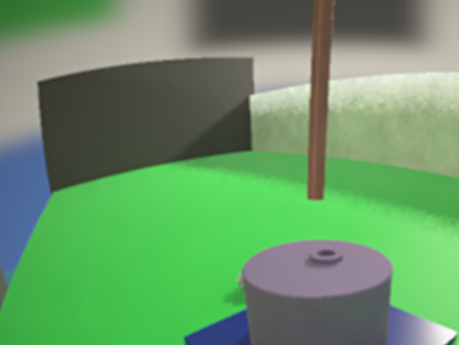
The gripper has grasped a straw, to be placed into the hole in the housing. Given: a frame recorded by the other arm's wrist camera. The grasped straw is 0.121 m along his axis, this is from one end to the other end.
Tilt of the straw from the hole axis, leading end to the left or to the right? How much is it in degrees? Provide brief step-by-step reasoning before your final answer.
Leading end at (315, 198)
50 mm back along its center line: (319, 94)
If it were straight, that would be at (314, 95)
The difference has a component of 5.0 px to the right
At about 2.24 px/mm, that's 5.0 / 2.24 = 2.2 mm
Its tail end leans asin(2.2 / 50) = 3° that way, so its leading end points to the left
=> left, 3°
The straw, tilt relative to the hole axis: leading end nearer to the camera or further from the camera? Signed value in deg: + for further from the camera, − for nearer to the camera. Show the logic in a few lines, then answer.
If it were straight, the straw would be seen about 78° from end-on
It's seen about 74° from end-on
Its tail end leans 78 - 74 = 4° nearer to the camera, so its leading end points further from the camera
=> 4
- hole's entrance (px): (326, 253)
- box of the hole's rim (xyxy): [316, 249, 335, 256]
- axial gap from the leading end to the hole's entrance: 28.7 mm
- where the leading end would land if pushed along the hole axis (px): (316, 253)
